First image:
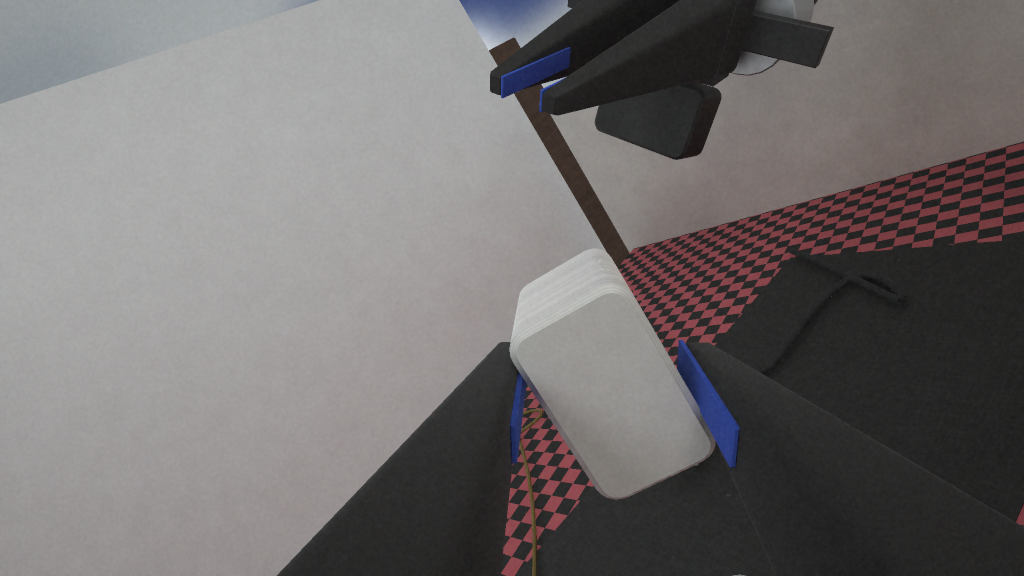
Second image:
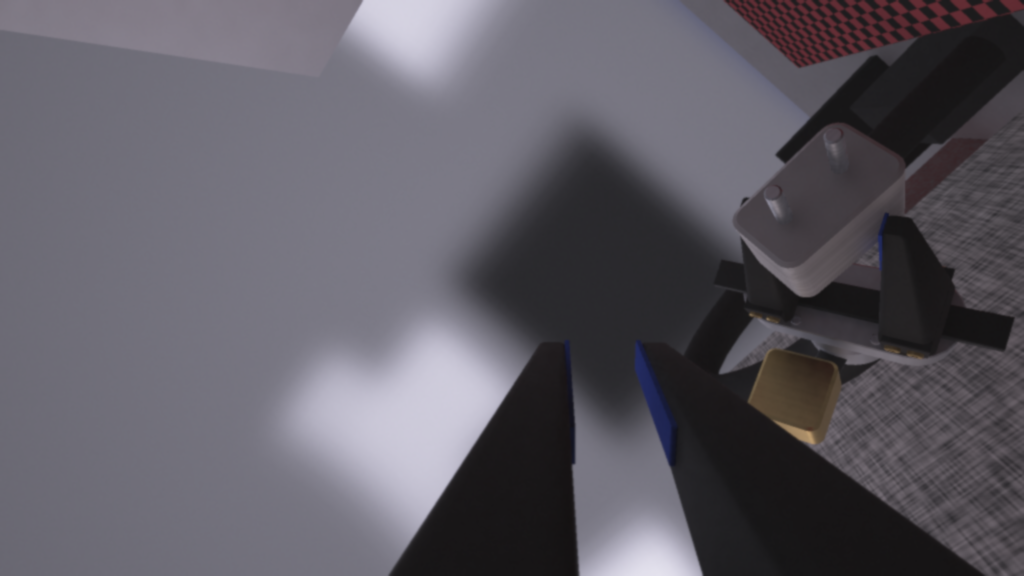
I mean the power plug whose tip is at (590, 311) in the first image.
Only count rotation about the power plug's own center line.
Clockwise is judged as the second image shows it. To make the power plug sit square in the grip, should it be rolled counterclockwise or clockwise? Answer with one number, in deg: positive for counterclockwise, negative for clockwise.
30
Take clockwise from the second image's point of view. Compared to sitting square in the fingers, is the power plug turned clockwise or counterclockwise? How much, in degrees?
30 degrees clockwise
